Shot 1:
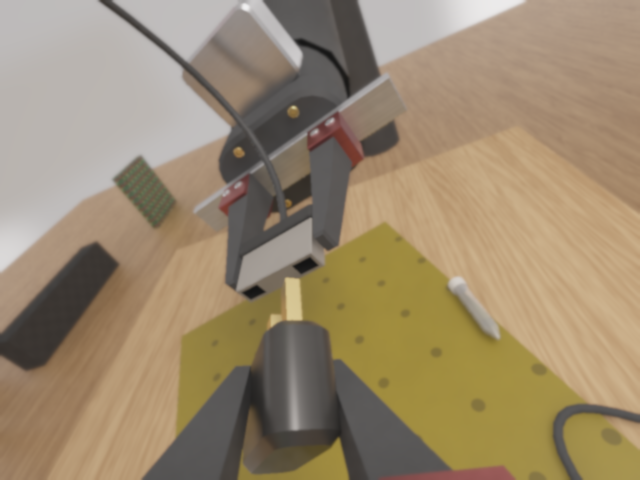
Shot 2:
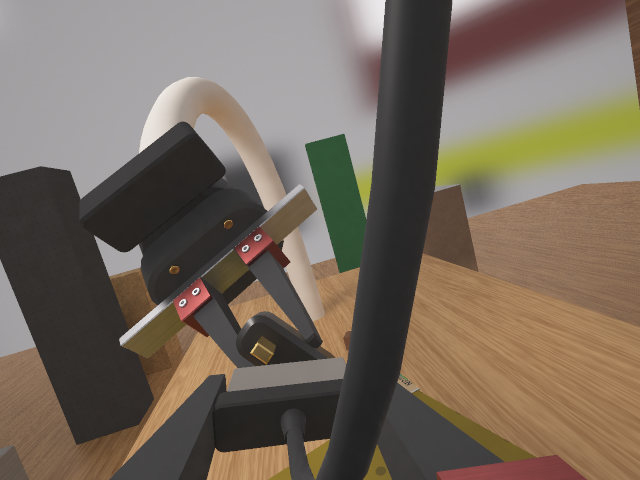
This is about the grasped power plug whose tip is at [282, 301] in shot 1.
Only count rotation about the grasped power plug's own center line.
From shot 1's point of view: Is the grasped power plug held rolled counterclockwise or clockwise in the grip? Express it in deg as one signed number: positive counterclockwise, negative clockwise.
-14
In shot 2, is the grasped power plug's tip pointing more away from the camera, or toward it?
toward
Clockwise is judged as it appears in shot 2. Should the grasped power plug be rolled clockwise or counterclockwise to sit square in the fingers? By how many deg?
clockwise, 14°
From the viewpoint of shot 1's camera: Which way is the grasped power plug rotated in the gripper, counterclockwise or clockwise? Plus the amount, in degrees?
clockwise, 14°
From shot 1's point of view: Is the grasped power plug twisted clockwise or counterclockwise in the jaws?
clockwise
